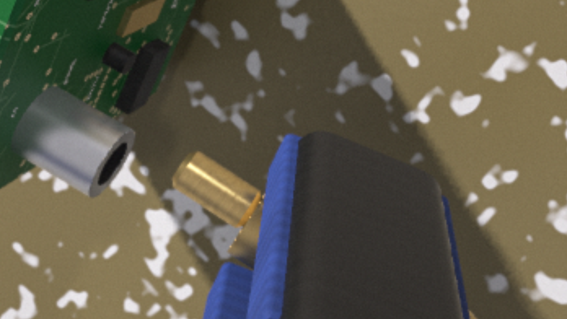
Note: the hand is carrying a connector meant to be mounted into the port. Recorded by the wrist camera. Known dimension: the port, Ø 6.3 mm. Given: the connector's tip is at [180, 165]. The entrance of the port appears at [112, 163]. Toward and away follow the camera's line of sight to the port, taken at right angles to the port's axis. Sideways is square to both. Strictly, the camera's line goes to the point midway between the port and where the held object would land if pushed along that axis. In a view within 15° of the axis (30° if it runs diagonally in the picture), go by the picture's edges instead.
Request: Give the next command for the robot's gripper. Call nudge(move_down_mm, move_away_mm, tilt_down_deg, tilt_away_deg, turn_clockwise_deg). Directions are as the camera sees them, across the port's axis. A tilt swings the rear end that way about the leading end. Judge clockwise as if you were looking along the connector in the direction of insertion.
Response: nudge(4.0, 2.7, -3, -10, 0)
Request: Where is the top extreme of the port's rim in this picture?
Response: [126, 142]
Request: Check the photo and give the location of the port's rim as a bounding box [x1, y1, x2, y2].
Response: [97, 142, 127, 185]
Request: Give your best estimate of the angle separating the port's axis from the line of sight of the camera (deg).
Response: 74.3
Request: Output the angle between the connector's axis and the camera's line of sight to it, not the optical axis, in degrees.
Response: 86.8
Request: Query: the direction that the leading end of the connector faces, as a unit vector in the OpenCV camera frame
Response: [-0.83, -0.55, -0.01]
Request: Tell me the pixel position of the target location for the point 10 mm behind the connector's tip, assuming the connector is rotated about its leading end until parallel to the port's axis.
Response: [247, 203]
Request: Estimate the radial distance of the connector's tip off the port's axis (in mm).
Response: 4.8
